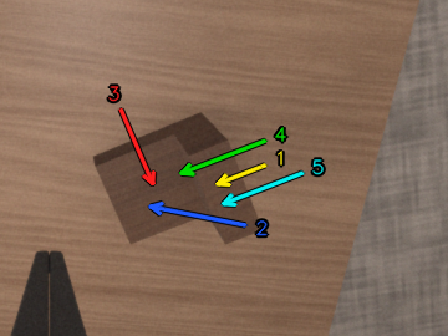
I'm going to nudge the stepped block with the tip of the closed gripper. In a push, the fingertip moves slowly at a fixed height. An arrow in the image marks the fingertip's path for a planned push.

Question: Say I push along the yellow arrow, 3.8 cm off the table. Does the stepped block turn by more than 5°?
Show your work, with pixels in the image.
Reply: The push goes from (264, 165) to (218, 183).
In the image, it goes mostly left.
The center of mass is at (184, 179). Projected to the push's height, it's at (193, 194).
The push's line passes through the center of mass.
Pushing left, through the center of mass, slides it with almost no turn.
Answer: No
